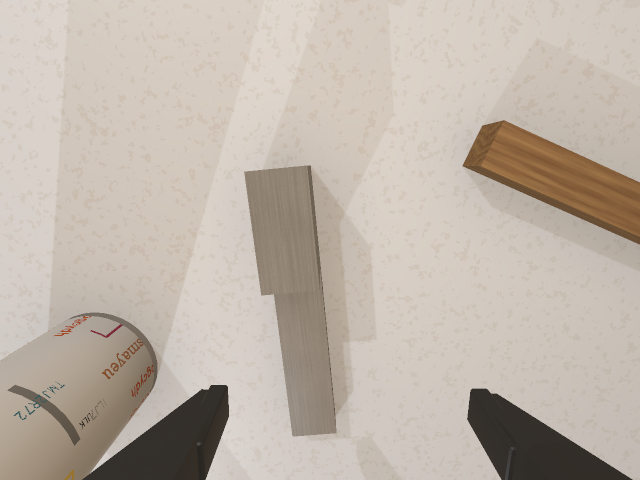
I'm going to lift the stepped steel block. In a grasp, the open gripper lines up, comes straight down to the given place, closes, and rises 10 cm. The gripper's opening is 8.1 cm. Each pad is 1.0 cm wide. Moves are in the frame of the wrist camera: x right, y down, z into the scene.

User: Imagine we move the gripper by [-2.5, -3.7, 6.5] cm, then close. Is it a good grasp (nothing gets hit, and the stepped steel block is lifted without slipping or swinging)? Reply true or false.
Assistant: true

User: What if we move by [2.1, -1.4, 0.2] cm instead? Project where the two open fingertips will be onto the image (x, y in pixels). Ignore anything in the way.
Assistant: [290, 357] and [525, 361]

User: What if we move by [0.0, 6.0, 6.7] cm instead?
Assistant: [261, 456] and [414, 458]

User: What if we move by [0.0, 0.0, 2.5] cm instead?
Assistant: [244, 373] and [442, 376]

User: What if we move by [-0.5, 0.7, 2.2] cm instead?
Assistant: [231, 392] and [432, 394]
